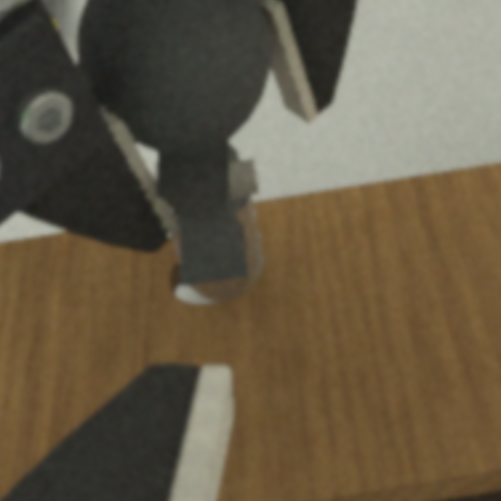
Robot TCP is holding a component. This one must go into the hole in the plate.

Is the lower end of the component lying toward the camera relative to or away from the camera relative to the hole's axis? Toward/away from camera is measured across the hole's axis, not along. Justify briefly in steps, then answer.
Lower end at [225, 276], hole at [210, 273]
Gap along the axis ≈ 1.9 mm
Pushed straight in, it lands at [227, 286]
Its miss has a component of 17.0 px toward the camera
Scale that way ≈ 4.88 px/mm
Offset = 17.0 / 4.88 = 3.5 mm
Answer: toward

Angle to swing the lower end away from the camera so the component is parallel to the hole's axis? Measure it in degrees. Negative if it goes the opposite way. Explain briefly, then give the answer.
If it were straight, the component would be seen about 47° from end-on
It's seen about 47° from end-on
Its rear end leans 47 - 47 = 0°
Answer: 0

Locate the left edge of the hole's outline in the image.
[169, 283]

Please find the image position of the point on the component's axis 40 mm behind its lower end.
[169, 24]

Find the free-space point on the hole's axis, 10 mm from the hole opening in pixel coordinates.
[197, 220]
